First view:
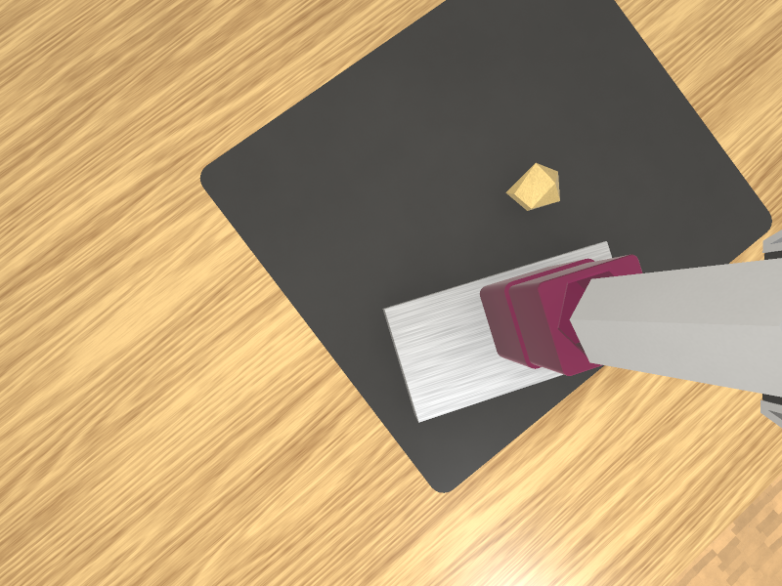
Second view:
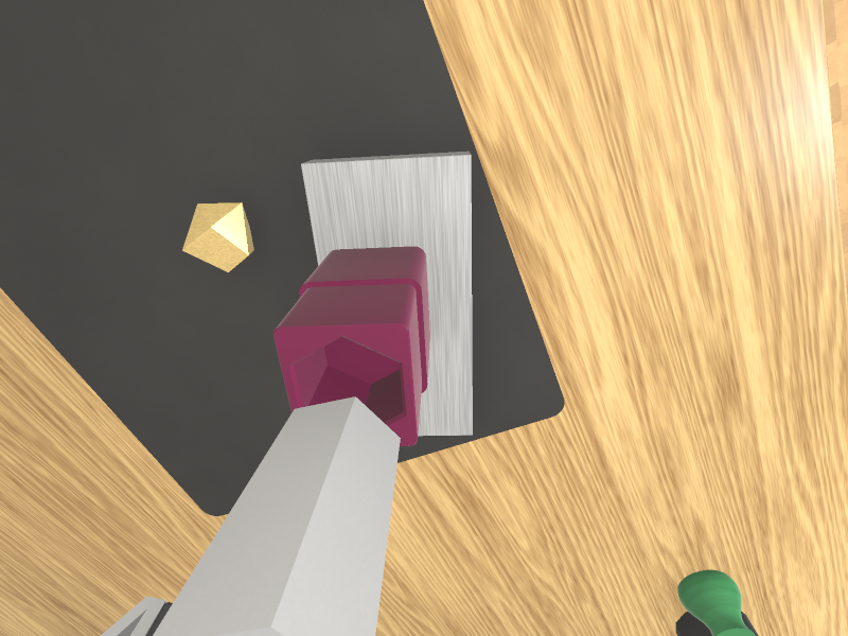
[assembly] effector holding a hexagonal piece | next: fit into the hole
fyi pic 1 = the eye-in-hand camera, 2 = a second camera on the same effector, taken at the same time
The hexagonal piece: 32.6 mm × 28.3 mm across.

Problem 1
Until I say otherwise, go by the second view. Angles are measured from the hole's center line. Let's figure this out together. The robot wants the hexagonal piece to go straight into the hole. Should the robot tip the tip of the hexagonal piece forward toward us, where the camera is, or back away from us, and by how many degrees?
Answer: Forward toward us, 9 degrees.
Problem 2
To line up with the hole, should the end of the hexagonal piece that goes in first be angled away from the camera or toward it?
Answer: toward
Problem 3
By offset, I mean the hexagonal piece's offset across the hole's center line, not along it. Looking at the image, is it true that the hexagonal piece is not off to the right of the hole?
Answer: No
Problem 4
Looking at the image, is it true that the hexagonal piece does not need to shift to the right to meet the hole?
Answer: Yes
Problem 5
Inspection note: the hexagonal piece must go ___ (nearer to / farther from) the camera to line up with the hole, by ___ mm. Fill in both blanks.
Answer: Nearer to, 6.8 mm
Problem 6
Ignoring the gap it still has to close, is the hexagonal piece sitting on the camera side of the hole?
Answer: No
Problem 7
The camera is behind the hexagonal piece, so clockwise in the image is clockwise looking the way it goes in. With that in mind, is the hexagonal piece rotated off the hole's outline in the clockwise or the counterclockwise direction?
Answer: It's rotated off in the clockwise direction.
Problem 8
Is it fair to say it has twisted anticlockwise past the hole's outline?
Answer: No
